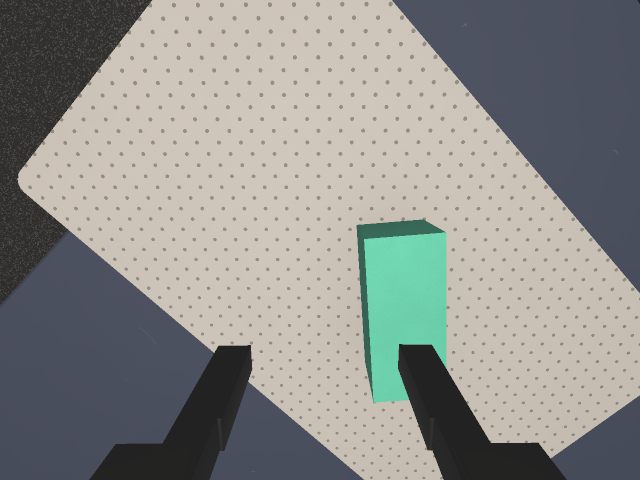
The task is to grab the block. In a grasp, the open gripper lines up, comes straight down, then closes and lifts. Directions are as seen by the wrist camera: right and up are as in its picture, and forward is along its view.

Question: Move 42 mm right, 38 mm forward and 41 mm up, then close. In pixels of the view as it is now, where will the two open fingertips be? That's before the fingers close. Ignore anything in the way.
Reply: (352, 247) and (465, 246)

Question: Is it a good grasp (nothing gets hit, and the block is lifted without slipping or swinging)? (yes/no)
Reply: yes

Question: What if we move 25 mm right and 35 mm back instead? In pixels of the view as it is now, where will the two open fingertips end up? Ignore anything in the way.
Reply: (317, 400) and (519, 399)

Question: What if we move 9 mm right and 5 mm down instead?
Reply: (274, 370) and (421, 369)

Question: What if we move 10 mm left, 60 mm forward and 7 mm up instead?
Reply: (255, 306) and (355, 306)

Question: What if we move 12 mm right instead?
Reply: (284, 356) and (430, 356)
